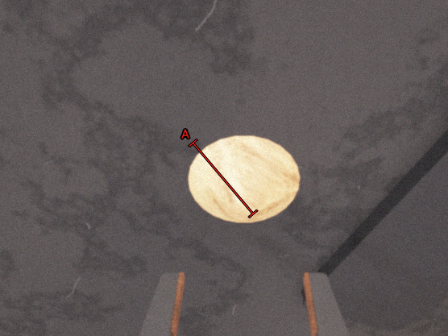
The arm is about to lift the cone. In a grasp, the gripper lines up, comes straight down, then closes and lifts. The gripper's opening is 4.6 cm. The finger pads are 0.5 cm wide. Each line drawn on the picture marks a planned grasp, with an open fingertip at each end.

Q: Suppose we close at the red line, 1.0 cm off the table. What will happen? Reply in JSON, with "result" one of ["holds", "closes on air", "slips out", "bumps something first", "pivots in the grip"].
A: {"result": "bumps something first"}
